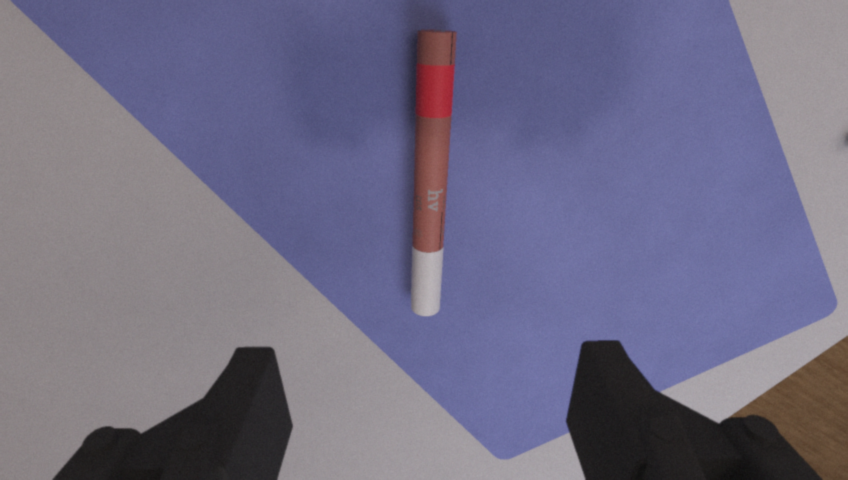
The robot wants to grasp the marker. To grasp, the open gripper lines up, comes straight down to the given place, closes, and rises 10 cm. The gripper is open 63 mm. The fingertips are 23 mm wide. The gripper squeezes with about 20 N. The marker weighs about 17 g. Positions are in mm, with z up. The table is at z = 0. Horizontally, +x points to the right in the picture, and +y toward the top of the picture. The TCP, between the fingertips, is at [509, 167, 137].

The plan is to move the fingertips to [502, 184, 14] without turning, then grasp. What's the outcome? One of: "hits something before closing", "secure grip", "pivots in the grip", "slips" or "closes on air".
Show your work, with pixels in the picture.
Open fingertips: [336, 144] and [479, 141]
Their height above the table: 14 mm
Way in: clear.
The fingers overlap it by 2 mm from their tips.
They meet a corner or a slope.
That's too steep for friction to hold.
Answer: slips

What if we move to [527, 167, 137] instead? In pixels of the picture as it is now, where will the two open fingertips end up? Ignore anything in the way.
[368, 388] and [655, 383]
